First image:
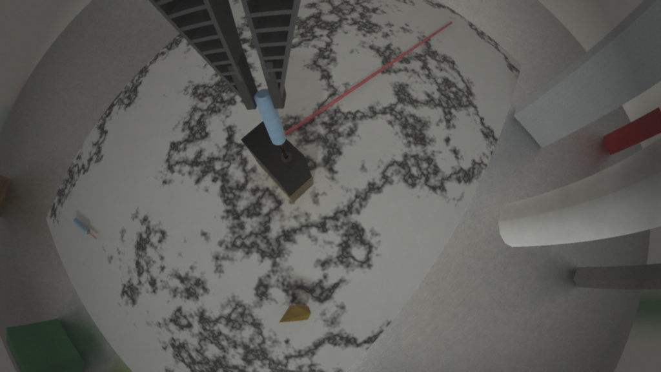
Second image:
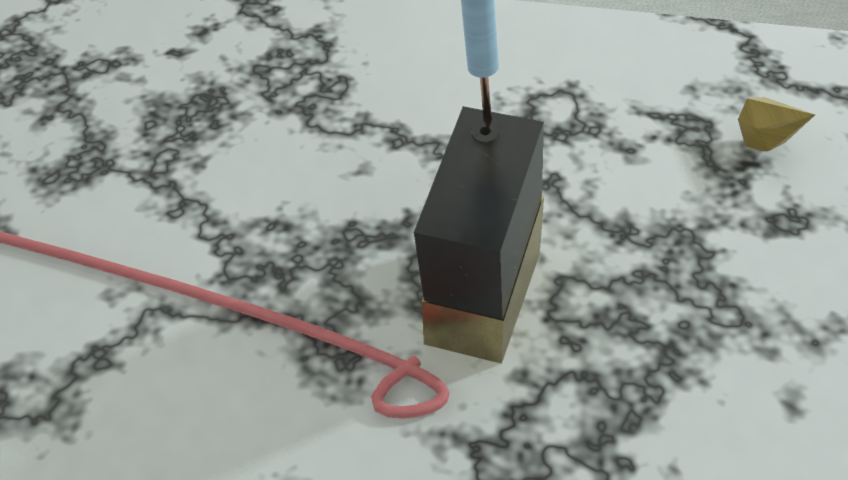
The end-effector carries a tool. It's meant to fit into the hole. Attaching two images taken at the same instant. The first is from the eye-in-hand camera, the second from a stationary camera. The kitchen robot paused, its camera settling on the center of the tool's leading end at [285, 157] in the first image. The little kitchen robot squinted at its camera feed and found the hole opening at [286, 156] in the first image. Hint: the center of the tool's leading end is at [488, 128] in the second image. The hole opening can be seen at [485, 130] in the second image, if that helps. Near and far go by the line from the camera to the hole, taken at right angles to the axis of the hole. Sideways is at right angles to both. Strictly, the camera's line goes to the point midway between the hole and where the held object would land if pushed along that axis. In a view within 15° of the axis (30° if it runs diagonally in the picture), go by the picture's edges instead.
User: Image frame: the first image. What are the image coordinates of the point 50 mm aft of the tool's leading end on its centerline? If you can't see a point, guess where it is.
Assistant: [274, 126]
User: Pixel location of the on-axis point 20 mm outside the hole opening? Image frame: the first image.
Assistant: [281, 146]
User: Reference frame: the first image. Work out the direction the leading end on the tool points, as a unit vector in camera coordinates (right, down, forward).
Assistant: [-0.01, 0.33, 0.94]
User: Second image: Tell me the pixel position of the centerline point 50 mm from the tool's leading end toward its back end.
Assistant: [480, 30]
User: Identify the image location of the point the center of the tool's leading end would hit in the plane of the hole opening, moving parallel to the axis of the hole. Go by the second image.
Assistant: [488, 130]
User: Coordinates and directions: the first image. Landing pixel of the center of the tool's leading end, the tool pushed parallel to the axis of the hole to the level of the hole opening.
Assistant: [285, 157]
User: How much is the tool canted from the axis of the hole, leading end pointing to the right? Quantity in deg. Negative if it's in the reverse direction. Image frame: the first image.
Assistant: -3.1
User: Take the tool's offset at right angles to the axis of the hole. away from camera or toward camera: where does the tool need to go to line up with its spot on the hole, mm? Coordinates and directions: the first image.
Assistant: away from camera, 0.8 mm
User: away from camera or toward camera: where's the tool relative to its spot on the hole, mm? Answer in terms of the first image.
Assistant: toward camera, 0.8 mm
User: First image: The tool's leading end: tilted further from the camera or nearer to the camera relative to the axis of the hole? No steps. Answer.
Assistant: further
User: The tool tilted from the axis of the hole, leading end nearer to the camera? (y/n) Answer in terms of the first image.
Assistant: no
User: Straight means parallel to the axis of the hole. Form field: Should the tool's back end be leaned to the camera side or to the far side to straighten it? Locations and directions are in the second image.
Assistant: The back end should be leaned 3.2° to the camera side.
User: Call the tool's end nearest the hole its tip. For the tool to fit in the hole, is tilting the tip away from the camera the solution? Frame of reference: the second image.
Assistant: Yes
